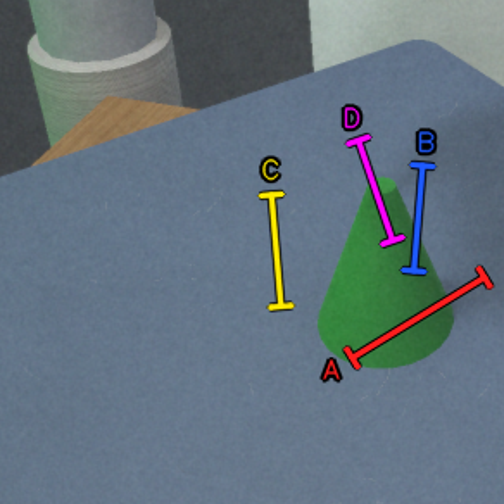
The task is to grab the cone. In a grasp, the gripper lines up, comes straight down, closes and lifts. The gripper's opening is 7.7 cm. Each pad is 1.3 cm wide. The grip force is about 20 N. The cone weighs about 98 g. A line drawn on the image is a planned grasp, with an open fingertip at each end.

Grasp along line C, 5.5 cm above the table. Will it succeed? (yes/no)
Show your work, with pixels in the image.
Open fingertips: (271, 194) and (280, 306)
Way in: clear.
Between the pads: nothing. They close 2.7 cm to the side of it.
Answer: no
